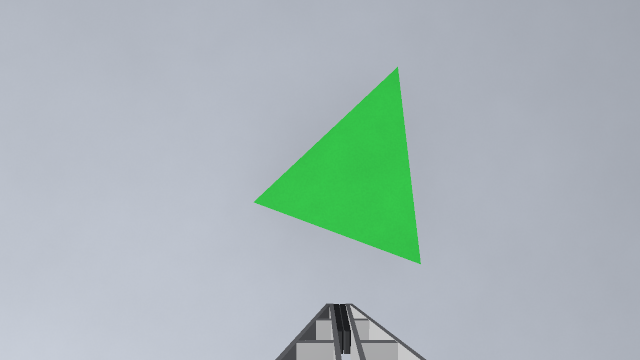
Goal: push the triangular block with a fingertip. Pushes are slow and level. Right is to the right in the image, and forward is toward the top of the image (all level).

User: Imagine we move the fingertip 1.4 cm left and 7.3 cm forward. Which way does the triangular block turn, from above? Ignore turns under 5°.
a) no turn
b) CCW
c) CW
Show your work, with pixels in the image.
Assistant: The push goes from [339, 313] to [306, 144].
In the image, it goes mostly up.
The center of mass is at [354, 178].
The push's line passes left of the center of mass.
Pushing up, left of the center of mass, turns it clockwise.
Answer: c

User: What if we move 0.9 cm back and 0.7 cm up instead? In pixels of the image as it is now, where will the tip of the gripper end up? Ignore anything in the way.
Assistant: [340, 343]

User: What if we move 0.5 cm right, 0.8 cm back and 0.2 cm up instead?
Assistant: [350, 334]

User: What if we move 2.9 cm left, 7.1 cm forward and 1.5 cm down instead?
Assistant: [276, 152]
